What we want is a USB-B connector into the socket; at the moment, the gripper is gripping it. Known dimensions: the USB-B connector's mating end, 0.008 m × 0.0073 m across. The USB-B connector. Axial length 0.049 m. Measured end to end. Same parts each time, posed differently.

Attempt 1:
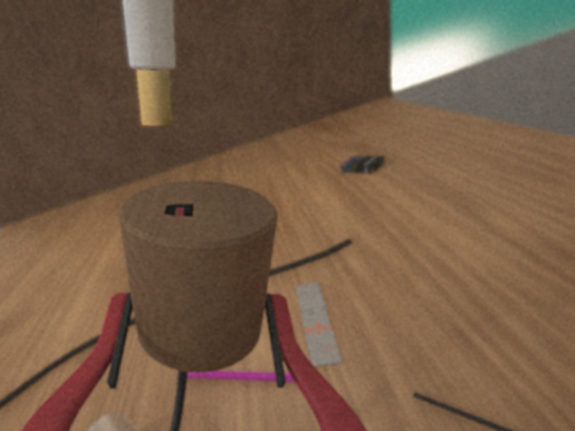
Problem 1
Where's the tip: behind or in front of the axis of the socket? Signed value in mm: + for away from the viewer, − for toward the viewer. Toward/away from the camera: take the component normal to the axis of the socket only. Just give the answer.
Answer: 7.6

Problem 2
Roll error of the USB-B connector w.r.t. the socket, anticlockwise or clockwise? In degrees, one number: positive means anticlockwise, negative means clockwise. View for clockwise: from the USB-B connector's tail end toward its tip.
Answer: 5

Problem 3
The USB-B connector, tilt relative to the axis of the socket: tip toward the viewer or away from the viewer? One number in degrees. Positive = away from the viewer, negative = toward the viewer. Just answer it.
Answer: 0

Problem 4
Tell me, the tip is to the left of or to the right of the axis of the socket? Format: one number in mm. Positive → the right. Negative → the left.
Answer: -4.4

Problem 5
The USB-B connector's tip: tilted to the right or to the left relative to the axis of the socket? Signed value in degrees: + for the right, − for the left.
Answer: 0

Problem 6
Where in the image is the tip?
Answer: [157, 123]

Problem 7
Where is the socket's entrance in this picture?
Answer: [179, 209]

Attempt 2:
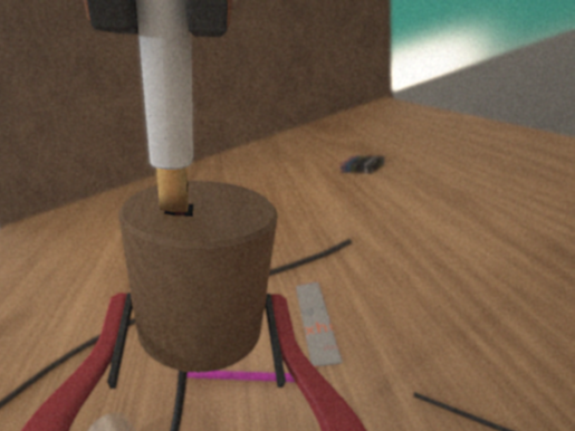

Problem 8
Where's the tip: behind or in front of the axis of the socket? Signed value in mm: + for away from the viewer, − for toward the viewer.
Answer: 0.8

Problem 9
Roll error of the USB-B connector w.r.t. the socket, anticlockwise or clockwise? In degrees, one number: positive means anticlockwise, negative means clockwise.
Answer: 0

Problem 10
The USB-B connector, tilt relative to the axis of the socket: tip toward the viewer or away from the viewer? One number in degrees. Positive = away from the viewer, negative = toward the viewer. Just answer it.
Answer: 0

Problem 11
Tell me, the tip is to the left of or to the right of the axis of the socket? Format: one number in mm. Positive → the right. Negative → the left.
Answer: -1.2

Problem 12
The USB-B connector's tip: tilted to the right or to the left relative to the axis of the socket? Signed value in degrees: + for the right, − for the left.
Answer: 0

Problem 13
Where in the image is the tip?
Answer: [174, 206]

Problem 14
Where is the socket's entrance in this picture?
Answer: [179, 209]

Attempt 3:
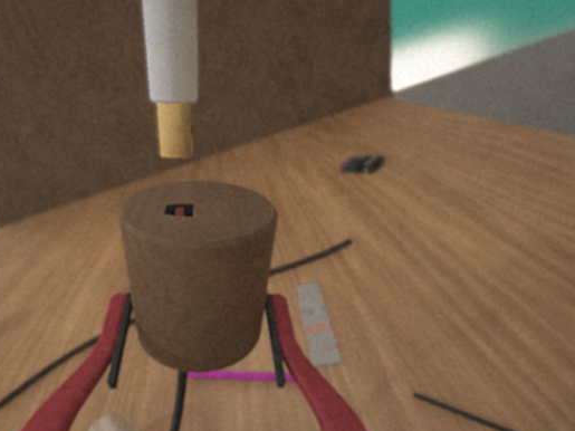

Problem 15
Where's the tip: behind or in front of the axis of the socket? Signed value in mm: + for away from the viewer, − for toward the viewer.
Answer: 0.0

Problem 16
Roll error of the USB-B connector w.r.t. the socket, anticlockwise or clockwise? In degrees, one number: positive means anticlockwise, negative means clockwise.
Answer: 0

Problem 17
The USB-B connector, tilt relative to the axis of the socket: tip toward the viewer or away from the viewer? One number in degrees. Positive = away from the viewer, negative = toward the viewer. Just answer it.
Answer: 0

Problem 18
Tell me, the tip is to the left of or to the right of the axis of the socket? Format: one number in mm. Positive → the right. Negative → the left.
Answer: 0.0

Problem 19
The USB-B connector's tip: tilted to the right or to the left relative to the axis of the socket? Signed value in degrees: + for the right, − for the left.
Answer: 0

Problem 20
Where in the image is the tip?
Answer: [177, 154]

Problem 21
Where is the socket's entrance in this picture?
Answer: [179, 209]

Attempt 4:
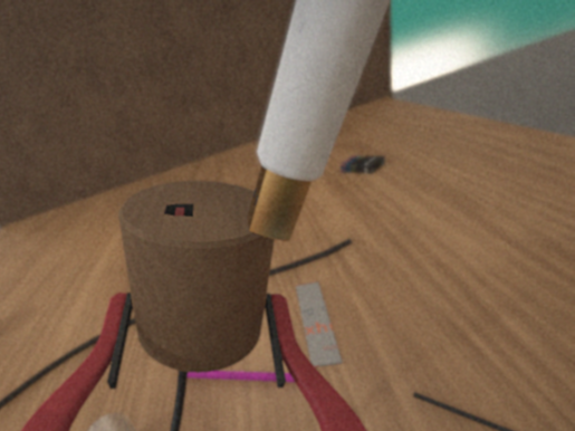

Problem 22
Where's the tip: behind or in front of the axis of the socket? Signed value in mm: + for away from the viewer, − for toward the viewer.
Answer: -26.8

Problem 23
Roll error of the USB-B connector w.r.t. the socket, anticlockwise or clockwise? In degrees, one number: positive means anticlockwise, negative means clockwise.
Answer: -2

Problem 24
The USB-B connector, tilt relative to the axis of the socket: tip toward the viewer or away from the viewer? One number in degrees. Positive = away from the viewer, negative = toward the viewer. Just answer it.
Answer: 1

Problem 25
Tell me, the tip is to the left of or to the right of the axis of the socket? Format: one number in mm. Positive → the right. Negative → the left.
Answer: 19.5

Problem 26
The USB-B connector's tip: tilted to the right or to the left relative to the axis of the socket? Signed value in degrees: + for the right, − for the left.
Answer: -10

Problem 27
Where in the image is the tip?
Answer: [266, 228]

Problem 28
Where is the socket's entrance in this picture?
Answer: [179, 209]

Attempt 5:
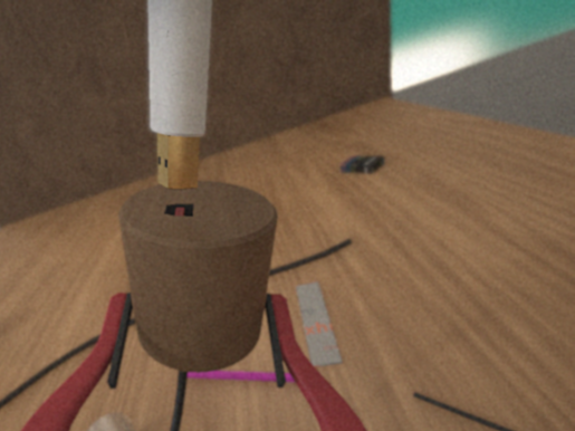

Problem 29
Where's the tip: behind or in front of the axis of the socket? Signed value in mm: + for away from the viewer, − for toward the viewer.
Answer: -3.8

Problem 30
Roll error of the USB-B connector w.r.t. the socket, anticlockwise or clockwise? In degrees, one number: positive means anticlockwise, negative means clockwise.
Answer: 32

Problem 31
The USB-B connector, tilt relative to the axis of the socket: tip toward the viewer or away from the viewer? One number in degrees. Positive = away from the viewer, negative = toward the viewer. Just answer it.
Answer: -6

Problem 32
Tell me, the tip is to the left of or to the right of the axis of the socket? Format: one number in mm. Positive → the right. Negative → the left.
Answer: -0.5

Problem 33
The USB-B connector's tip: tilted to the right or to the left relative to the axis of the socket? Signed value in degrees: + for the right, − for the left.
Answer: -4

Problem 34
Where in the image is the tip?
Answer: [176, 185]

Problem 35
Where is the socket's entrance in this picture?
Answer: [179, 209]

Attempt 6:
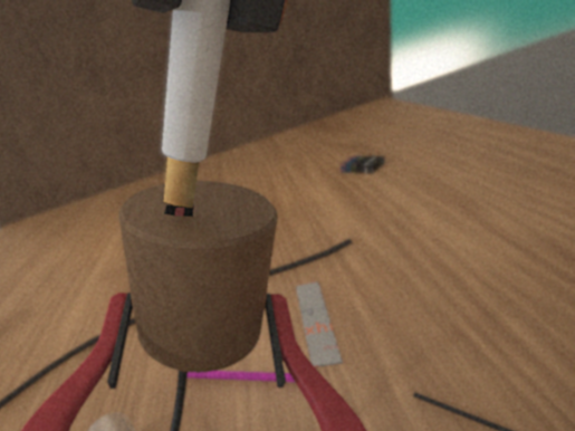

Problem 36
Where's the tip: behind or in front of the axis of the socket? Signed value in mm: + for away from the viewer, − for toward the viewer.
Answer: -2.5

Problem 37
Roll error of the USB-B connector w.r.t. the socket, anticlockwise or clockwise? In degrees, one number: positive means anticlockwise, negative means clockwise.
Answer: 2

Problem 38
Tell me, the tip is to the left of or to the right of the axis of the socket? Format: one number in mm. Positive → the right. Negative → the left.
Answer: -0.1

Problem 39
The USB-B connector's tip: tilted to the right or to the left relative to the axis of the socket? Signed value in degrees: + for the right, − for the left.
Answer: -9

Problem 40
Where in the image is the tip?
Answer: [178, 200]

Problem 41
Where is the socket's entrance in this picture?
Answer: [179, 209]

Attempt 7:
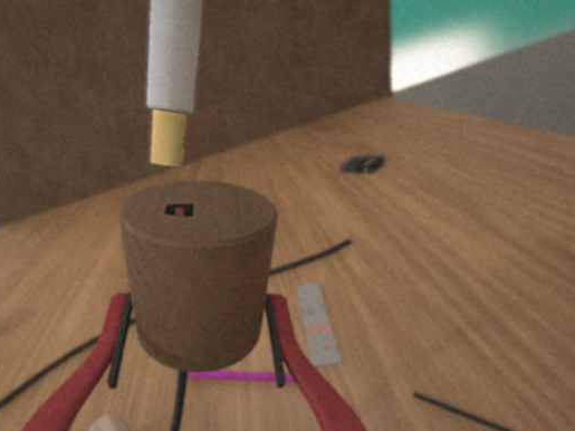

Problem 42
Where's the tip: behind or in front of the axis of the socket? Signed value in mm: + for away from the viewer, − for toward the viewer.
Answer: -0.3

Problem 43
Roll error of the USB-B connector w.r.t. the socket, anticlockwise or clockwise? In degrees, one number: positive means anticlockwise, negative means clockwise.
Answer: 1

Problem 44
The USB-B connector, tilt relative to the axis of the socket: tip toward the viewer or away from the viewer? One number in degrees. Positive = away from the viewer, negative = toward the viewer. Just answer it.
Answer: -9

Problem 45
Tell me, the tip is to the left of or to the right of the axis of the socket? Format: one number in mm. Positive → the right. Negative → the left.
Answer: -2.5

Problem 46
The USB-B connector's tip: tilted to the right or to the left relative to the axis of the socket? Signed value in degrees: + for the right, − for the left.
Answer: -7

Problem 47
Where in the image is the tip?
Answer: [167, 164]

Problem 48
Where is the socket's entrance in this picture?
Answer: [179, 209]

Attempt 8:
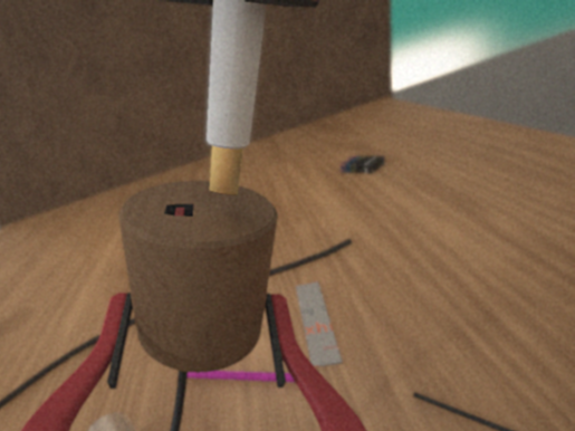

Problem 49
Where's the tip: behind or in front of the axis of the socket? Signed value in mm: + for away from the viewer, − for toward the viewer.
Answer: 0.4

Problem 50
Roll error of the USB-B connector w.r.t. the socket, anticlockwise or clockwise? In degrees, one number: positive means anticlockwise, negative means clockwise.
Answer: -8

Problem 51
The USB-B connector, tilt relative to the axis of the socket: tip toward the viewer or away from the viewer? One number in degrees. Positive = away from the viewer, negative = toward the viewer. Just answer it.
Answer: 1

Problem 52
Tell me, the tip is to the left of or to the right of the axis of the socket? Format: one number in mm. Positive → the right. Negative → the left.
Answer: 12.1

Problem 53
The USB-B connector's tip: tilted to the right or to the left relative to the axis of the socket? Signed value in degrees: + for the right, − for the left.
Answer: -2

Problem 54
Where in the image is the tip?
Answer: [224, 188]

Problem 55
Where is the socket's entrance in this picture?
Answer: [179, 209]
